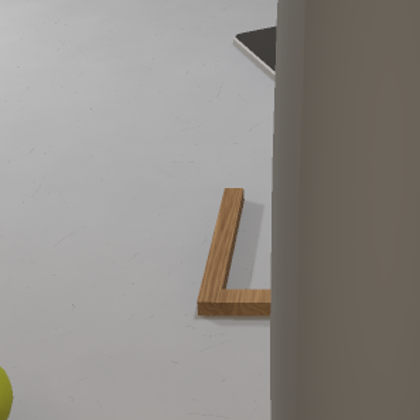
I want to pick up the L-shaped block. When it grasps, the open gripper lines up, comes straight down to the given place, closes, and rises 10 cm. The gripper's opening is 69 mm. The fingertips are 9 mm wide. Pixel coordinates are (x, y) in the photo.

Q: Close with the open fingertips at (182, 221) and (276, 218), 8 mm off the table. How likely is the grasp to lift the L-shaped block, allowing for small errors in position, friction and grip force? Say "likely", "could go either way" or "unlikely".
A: likely
